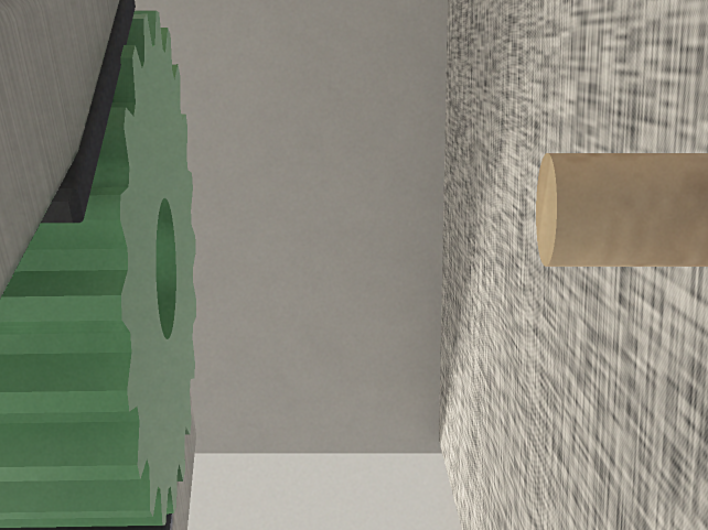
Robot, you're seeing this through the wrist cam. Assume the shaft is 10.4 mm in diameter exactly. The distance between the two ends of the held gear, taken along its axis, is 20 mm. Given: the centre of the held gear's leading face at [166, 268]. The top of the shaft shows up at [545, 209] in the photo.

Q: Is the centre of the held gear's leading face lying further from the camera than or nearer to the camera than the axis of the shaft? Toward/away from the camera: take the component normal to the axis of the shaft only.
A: Nearer
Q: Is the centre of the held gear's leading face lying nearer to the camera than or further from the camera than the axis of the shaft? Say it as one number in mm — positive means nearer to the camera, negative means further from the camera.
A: 19
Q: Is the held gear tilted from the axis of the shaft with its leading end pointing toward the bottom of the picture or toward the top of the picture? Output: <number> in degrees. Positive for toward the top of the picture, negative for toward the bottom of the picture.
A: 0.8
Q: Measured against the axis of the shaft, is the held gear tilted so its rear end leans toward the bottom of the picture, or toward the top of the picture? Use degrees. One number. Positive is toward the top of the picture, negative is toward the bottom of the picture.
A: -0.8
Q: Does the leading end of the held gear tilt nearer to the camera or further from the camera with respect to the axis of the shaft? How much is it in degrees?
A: Further, 0.4 deg
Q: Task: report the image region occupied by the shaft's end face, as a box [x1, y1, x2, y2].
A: [535, 153, 556, 266]
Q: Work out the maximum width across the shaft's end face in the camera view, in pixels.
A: 113 px
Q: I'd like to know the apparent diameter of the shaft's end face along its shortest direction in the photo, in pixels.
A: 21 px
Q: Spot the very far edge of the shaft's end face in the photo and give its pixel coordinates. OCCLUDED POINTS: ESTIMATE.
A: [535, 211]
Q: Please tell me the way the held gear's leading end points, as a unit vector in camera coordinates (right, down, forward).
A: [1.00, -0.01, 0.01]
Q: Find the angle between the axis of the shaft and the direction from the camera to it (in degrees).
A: 79.5 deg
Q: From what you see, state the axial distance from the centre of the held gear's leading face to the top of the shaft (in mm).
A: 32 mm
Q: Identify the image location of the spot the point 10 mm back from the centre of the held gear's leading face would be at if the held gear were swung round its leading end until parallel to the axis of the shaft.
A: [34, 268]
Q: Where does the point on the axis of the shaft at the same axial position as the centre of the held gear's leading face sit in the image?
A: [196, 209]
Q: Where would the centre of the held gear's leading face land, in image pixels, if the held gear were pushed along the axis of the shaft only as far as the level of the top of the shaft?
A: [590, 268]
